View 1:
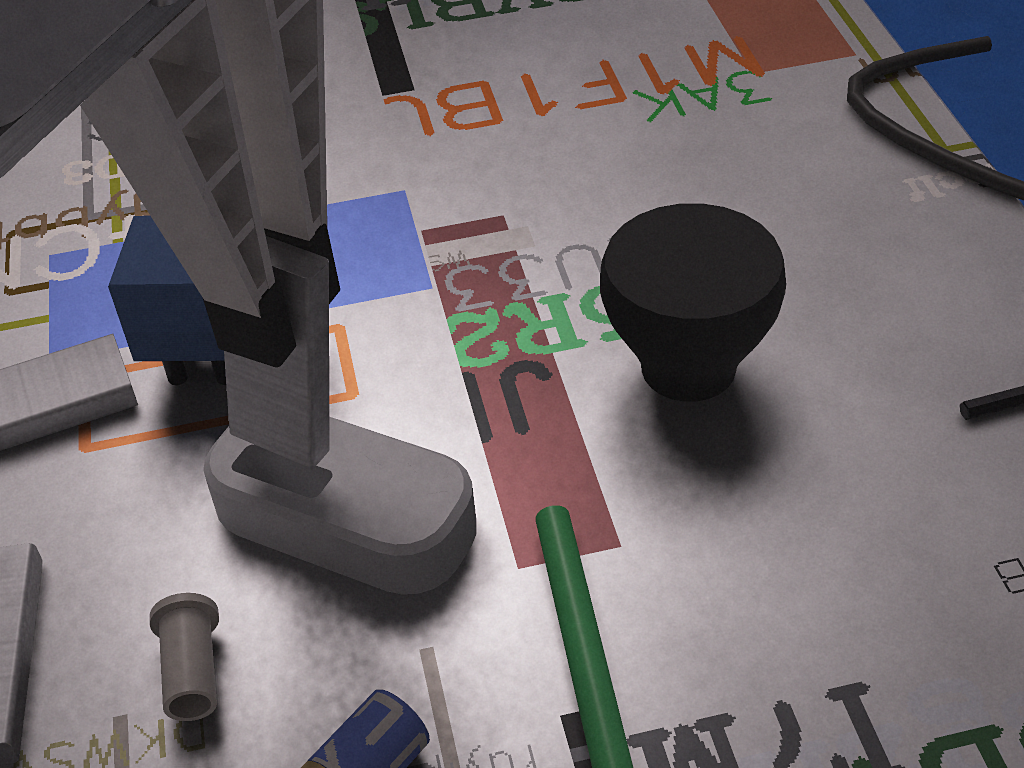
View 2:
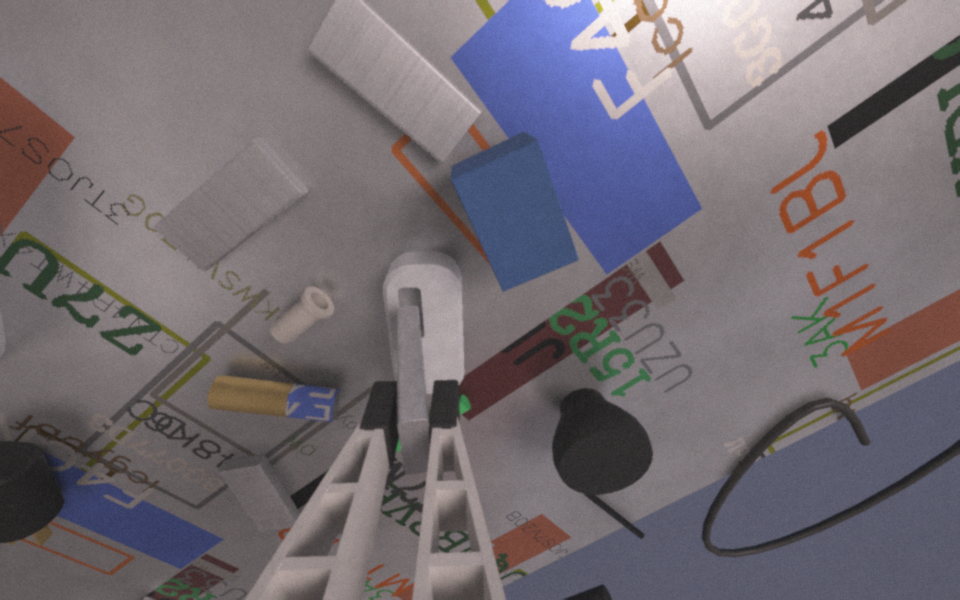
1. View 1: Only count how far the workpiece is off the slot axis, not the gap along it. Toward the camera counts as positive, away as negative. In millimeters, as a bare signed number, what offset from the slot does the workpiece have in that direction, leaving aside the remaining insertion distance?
0.6
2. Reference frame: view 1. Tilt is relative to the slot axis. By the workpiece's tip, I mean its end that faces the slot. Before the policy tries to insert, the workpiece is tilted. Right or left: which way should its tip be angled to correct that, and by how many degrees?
Right, 9 degrees
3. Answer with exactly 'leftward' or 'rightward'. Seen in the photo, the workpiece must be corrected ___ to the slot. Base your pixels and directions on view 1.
leftward
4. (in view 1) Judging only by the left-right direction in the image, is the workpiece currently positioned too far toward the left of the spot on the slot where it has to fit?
No
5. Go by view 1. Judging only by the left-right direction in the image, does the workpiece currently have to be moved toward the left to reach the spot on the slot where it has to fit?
Yes
